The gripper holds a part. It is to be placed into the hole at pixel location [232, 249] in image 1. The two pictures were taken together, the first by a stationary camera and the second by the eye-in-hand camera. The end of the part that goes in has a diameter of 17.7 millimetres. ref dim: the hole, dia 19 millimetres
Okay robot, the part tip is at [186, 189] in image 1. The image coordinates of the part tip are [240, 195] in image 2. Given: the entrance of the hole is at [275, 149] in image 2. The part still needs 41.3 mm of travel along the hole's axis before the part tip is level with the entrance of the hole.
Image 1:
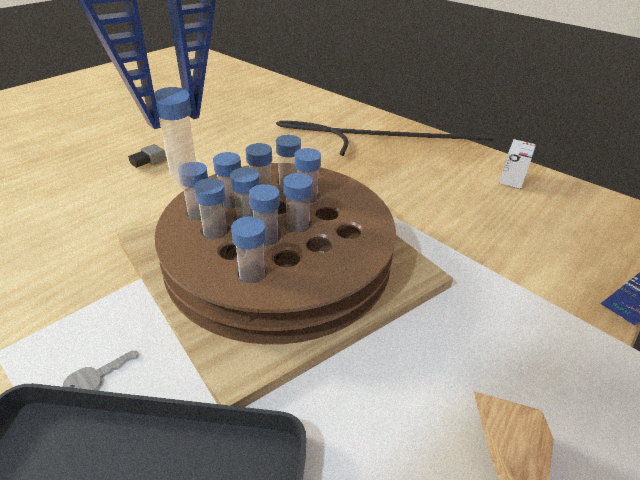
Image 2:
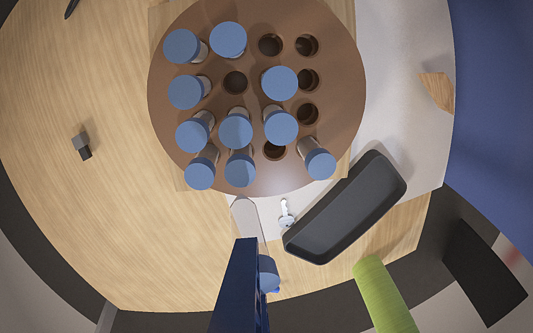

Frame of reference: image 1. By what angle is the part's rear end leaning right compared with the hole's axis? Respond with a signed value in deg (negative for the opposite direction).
1
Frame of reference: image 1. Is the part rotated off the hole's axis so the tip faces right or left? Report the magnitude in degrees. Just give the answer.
left, 1 degree
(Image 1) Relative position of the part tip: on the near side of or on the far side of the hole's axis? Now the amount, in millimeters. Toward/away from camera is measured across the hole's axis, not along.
far side, 22.0 mm
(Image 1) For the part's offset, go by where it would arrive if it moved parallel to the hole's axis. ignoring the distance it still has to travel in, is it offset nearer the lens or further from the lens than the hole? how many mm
further from the lens, 22.0 mm
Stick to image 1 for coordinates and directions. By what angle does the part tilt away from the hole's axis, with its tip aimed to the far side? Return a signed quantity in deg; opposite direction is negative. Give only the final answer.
6
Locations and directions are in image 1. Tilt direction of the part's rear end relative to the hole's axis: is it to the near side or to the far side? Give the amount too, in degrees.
near side, 6 degrees
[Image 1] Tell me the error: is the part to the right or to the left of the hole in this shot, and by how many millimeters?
To the left, 25.4 millimeters
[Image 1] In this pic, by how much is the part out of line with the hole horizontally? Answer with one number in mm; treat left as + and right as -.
+25.4 mm
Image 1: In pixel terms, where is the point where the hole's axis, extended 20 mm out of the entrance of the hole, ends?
[230, 227]
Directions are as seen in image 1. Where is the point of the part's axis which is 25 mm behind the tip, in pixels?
[181, 159]
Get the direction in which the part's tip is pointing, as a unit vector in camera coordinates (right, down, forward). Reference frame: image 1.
[-0.07, 0.71, 0.71]
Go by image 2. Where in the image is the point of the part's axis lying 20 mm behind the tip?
[243, 214]
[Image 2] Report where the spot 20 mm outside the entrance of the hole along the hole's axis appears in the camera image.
[278, 158]
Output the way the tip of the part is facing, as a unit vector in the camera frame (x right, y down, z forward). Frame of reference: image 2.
[-0.20, -0.45, 0.87]
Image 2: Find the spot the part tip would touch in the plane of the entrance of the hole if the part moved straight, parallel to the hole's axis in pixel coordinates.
[241, 169]
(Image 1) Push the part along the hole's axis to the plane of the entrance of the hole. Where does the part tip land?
[194, 236]
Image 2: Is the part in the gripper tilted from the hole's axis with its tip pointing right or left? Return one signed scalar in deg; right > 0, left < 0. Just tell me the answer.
-6
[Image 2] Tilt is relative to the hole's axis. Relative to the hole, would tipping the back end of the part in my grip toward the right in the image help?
No
